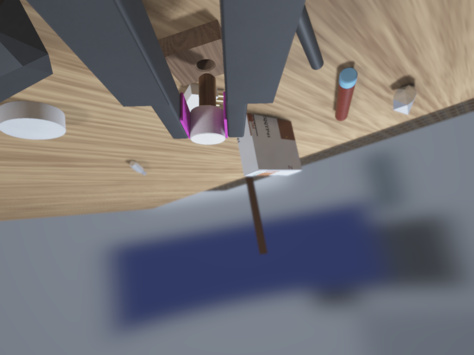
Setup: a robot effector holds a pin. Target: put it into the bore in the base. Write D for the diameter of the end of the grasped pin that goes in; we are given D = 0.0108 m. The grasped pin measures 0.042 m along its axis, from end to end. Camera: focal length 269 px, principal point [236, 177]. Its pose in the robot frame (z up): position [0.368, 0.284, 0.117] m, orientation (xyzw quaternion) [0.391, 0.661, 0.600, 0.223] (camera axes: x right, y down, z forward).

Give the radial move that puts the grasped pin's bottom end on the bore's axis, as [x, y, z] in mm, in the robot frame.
[0.7, 0.6, 0.0]

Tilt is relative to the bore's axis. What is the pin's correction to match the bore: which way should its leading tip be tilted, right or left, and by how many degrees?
Left, 8 degrees

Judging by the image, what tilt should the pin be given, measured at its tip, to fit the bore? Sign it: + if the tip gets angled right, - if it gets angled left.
-8°

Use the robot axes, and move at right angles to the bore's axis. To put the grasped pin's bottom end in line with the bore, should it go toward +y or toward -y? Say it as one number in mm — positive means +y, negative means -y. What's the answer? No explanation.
0.6

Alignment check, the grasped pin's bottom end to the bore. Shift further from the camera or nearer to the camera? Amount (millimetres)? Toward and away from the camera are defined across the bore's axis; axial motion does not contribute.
Further, 1.0 mm

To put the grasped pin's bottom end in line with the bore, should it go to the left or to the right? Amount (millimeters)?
Right, 0.1 mm

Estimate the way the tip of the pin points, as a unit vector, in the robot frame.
[-0.09, 0.11, -0.99]

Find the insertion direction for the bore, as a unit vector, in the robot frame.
[0.00, 0.00, -1.00]

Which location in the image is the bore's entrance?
[205, 65]

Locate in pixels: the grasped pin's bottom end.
[207, 76]

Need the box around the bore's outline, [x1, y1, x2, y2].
[196, 60, 214, 71]

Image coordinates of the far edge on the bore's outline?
[206, 70]

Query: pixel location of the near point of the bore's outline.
[204, 60]

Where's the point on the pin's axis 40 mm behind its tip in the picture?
[207, 136]

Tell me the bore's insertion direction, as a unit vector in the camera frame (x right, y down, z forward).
[-0.17, -0.97, 0.18]

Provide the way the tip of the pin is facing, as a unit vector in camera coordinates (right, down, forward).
[-0.03, -0.98, 0.18]

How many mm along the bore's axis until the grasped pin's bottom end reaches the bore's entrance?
8.2 mm
